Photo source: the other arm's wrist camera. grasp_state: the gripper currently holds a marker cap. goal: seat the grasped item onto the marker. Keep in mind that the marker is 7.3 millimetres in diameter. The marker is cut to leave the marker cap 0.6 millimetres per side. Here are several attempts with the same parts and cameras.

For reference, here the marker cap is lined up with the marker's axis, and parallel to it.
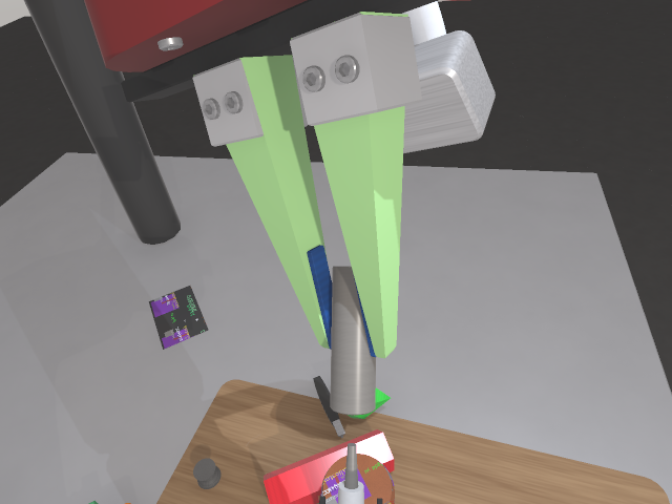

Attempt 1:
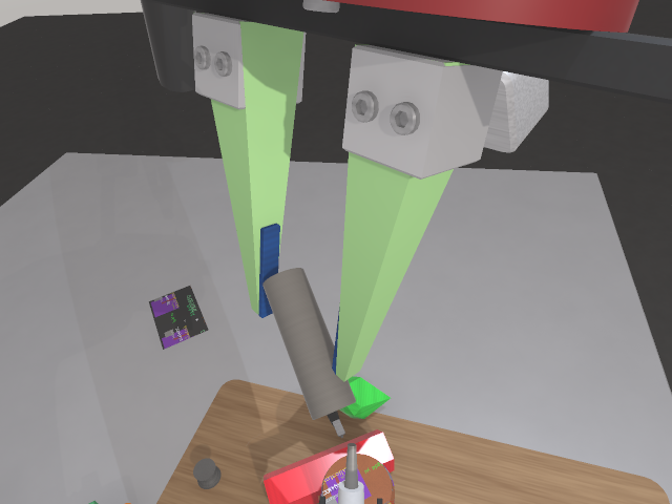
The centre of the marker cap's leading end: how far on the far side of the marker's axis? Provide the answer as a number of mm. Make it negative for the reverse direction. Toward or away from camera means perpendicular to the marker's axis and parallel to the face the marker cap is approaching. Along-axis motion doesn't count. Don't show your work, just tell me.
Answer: -6.1
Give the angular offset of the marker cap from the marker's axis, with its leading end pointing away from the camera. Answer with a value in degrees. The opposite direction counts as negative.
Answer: -17
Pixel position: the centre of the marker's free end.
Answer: (352, 444)
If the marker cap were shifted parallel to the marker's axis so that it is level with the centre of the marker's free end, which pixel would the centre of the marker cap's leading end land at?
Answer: (333, 454)
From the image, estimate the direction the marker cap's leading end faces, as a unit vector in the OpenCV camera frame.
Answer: [0.38, 0.88, -0.28]

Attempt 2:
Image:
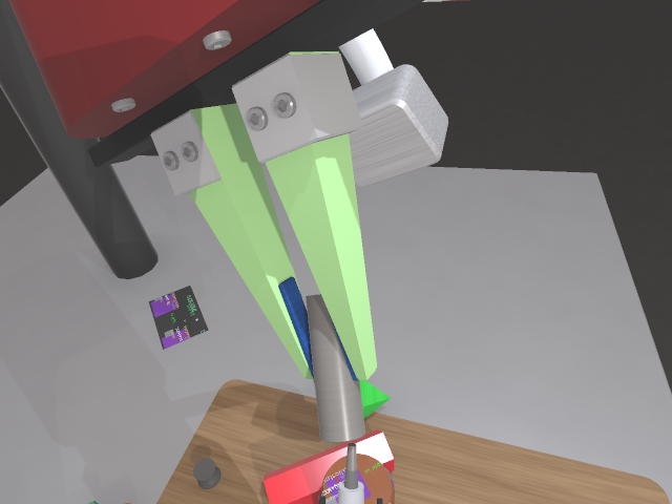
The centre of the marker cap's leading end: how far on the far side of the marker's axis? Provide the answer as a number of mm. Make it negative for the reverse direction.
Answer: -1.0
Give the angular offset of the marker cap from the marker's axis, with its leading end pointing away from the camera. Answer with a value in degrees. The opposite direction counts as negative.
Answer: -5
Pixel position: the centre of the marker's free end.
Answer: (352, 444)
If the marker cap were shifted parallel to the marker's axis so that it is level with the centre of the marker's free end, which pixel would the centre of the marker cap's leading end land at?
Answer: (342, 446)
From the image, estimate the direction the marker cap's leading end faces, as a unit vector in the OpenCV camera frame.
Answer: [0.11, 0.99, -0.11]

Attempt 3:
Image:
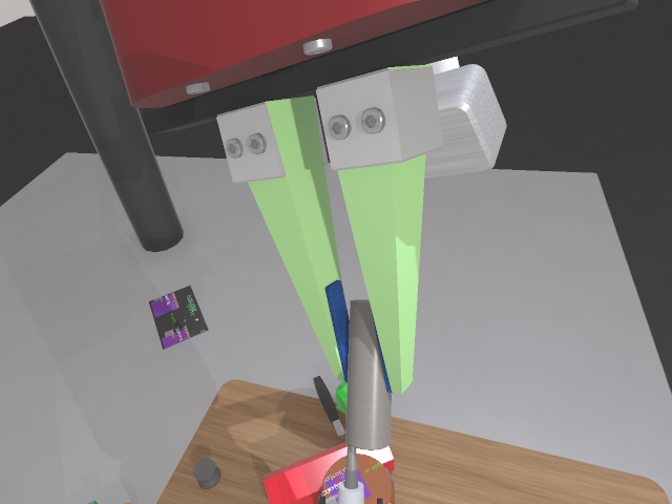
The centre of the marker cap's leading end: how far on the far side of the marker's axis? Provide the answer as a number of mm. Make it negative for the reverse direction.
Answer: 1.3
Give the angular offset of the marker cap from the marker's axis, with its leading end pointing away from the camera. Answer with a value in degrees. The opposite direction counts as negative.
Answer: -2
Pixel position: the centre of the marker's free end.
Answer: (352, 444)
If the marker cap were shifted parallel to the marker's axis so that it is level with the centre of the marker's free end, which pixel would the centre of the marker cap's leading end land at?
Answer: (367, 443)
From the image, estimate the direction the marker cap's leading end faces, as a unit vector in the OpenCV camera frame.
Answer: [-0.04, 1.00, -0.03]

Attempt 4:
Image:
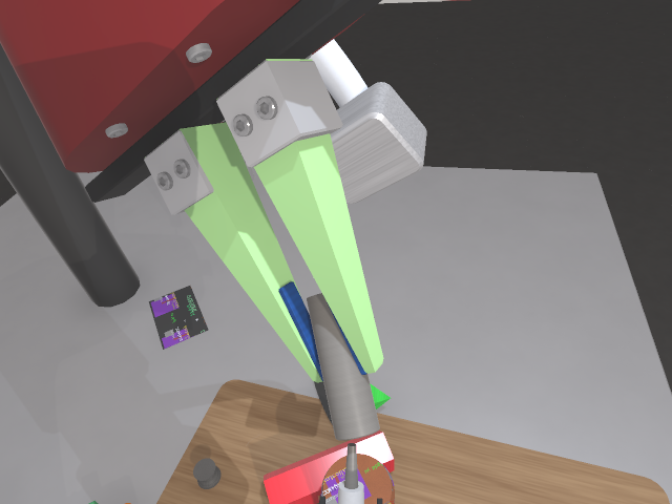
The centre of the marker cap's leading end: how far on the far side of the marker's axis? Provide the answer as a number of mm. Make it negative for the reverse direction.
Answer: -1.7
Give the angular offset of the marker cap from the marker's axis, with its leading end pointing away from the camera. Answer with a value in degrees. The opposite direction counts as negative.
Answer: -11
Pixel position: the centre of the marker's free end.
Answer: (352, 444)
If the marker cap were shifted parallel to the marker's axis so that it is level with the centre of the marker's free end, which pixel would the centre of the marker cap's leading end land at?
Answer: (357, 447)
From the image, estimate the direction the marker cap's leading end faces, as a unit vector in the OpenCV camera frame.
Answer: [0.22, 0.96, -0.20]

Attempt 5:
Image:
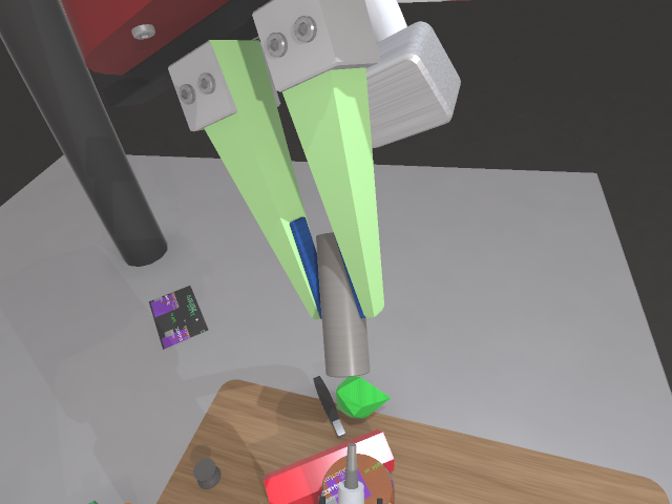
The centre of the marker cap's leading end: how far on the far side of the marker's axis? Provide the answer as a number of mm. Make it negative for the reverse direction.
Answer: 1.1
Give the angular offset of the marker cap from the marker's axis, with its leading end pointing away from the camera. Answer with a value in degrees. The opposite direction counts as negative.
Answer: -4
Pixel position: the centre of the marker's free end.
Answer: (352, 444)
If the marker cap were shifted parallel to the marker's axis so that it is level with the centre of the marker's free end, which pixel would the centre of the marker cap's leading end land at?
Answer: (346, 442)
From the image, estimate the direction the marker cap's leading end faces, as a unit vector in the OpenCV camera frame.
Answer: [0.08, 0.99, -0.09]

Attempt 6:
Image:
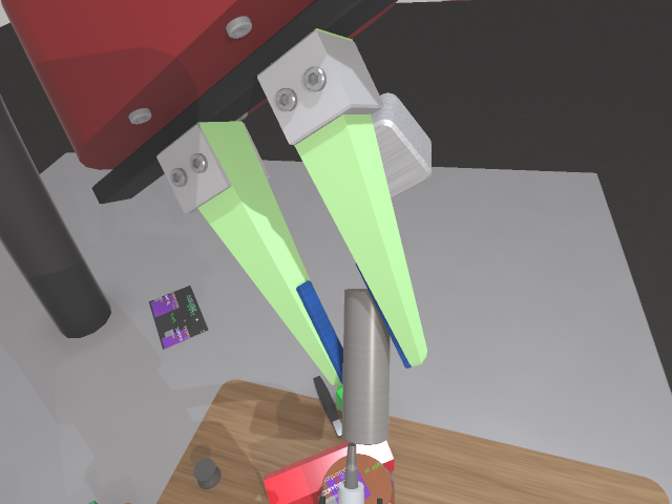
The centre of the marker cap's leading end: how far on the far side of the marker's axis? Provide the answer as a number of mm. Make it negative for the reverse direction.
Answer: -3.6
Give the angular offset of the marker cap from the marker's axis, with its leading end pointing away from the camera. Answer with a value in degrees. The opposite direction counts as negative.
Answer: 0
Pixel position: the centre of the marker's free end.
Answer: (352, 444)
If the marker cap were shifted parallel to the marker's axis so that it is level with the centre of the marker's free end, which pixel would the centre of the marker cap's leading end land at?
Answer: (364, 450)
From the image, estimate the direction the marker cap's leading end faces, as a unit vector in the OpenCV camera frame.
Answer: [-0.02, 1.00, -0.01]
